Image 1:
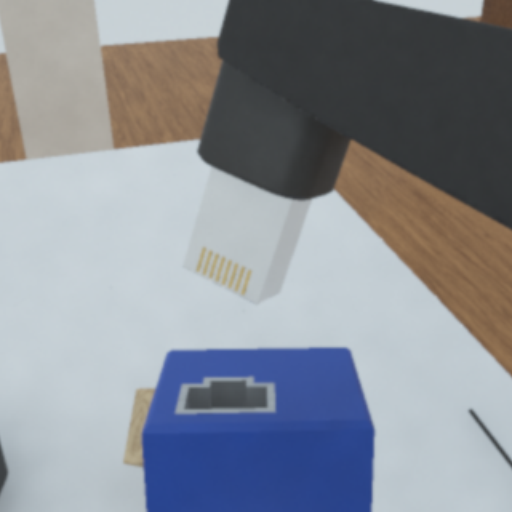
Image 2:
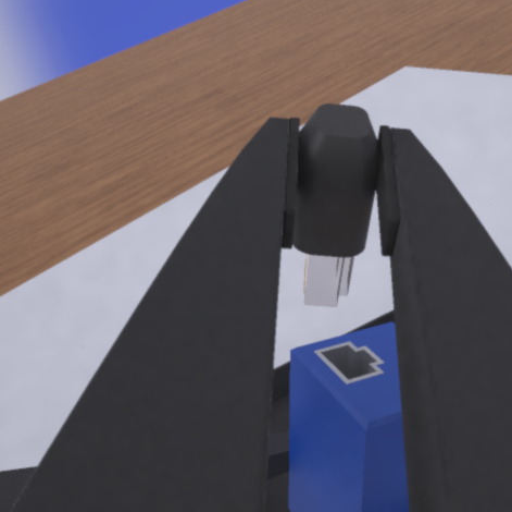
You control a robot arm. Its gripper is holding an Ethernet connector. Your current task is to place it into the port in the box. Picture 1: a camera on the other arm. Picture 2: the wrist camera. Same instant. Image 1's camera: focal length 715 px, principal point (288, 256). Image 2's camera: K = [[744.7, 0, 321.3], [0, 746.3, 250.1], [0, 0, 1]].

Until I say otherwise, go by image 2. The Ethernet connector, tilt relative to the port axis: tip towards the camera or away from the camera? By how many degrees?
away, 18 degrees
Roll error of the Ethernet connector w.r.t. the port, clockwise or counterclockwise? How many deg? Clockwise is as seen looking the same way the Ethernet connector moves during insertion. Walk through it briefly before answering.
Across its tip, its midline runs from (298, 284) to (341, 287)
Matched to the port, that would run from (300, 292) to (339, 280)
So it's rolled about 28° clockwise
Answer: clockwise, 28 degrees
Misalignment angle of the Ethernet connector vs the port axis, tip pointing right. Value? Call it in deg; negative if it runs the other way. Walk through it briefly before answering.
Tip at (320, 286)
30 mm back along its center line: (336, 165)
If it were straight, that would be at (324, 142)
The difference has a component of 13.9 px right
At about 5.53 px/mm, that's 13.9 / 5.53 = 2.5 mm
Its back end leans asin(2.5 / 30) = 5° that way, so its tip points left
Answer: -5
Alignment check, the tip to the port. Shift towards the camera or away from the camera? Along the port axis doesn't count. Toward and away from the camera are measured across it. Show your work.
Image 2: tip at (320, 286), port at (348, 361)
Image 1: tip at (231, 281), port at (226, 397)
Let g be the gap along the axis, d the offset away from image 2's camera, and s the offset to the right in image 2
s ≈ -6.5 mm
In image 2 it looks 14.8 mm out along the axis: 0.84 g + 0.54 d + 0.01 s = 14.8
In image 1 it looks 1.0 mm across the axis (right is positive): -0.83 d + 0.56 s = 1.0
Solving: g = 21.3 mm, d = -5.6 mm
Answer: away
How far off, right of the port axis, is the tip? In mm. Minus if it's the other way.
-6.5
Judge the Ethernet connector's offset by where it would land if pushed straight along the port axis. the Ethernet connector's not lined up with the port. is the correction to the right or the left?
to the right
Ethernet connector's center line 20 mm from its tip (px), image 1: (276, 137)
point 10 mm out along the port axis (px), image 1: (225, 336)
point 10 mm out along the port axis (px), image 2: (350, 322)
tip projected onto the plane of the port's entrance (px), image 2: (317, 374)
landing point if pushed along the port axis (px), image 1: (234, 425)
